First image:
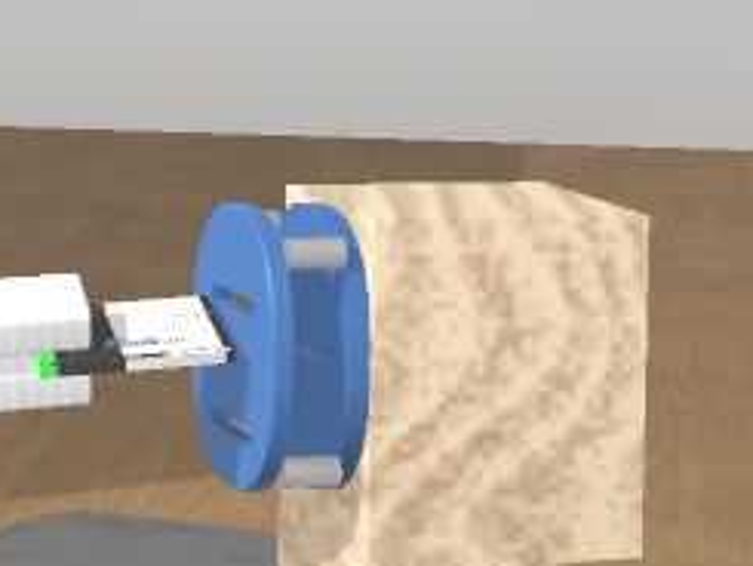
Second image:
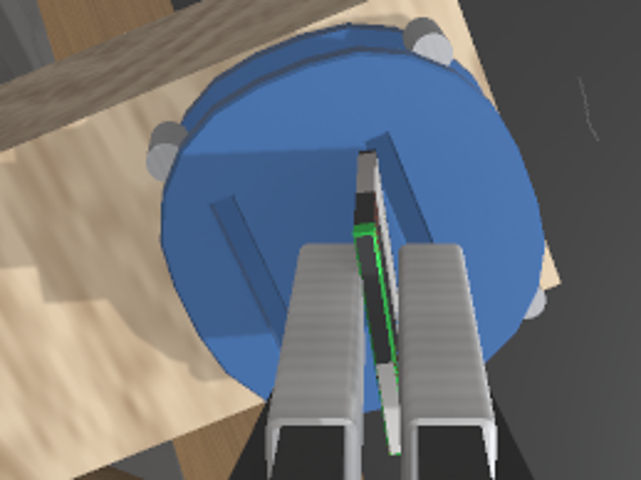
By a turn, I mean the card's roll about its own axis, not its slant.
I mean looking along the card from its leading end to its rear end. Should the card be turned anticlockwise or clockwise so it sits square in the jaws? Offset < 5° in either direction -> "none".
anticlockwise
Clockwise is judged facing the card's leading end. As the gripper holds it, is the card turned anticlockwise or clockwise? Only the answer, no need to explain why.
clockwise
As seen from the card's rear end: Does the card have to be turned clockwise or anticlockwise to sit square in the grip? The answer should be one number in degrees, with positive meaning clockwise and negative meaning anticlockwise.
8
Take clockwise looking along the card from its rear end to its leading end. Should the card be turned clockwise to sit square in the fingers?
yes
